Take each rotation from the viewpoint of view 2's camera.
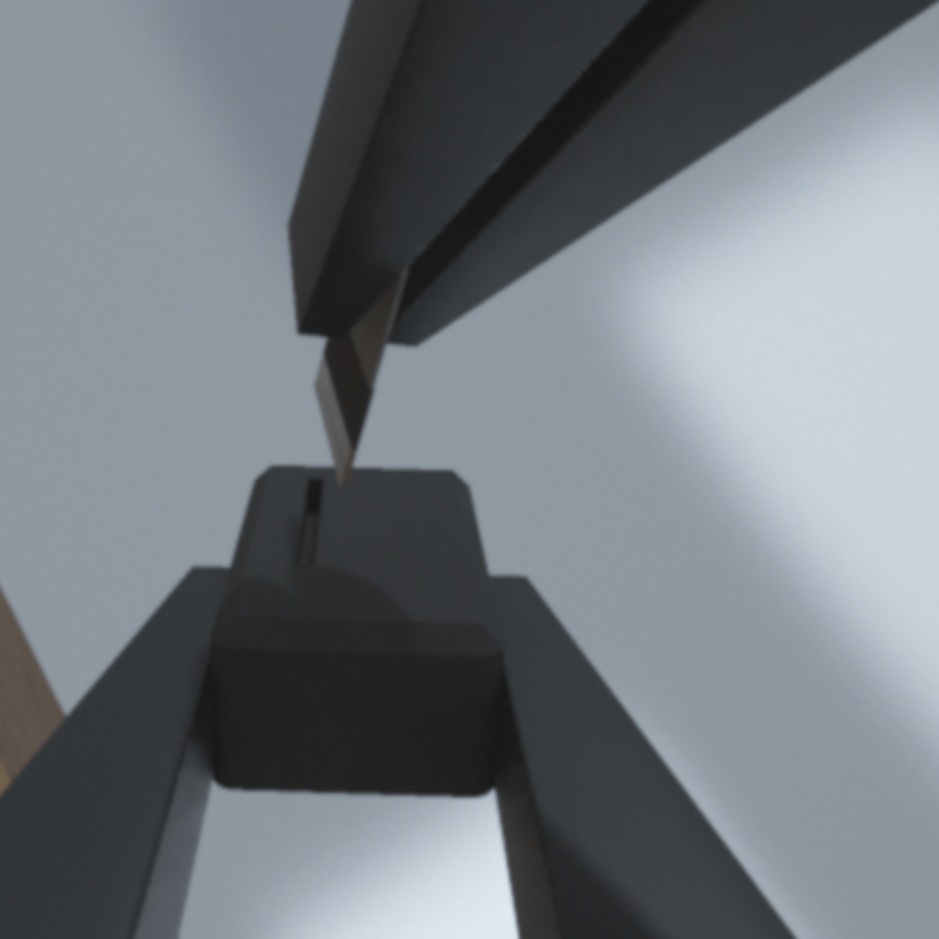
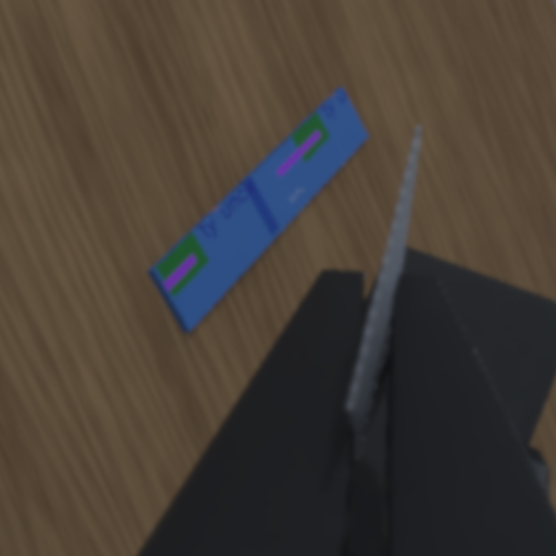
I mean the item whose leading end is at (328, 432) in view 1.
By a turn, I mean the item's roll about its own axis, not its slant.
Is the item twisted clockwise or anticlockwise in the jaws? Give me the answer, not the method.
Clockwise

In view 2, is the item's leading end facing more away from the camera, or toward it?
Away

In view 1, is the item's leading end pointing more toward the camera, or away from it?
Away

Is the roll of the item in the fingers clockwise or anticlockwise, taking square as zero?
Clockwise
